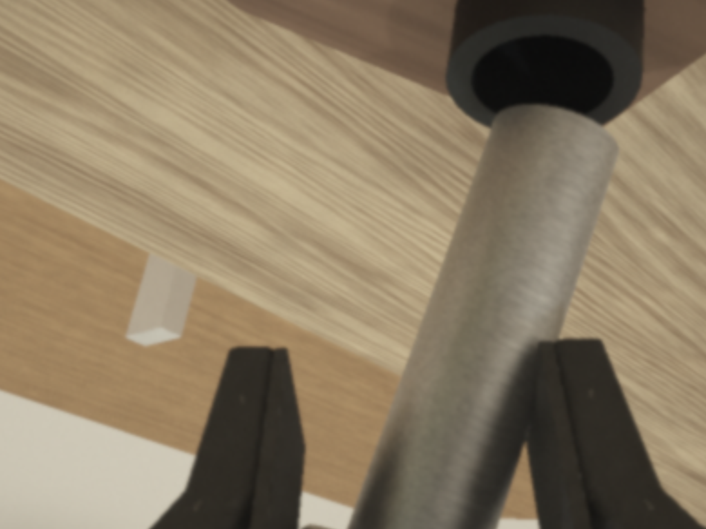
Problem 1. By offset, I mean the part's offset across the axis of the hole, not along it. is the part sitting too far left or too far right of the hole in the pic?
too far right
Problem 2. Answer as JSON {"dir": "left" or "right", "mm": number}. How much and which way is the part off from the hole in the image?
{"dir": "right", "mm": 2.3}
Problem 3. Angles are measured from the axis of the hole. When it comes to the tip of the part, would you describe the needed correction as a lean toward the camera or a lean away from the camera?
Away
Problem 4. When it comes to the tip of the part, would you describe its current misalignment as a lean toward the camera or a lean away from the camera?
Toward
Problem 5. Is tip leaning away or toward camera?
toward
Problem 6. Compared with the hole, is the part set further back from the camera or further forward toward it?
Further back
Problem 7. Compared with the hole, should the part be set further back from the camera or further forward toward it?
Further forward
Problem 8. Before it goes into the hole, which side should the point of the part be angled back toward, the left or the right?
It should be angled back toward the left.
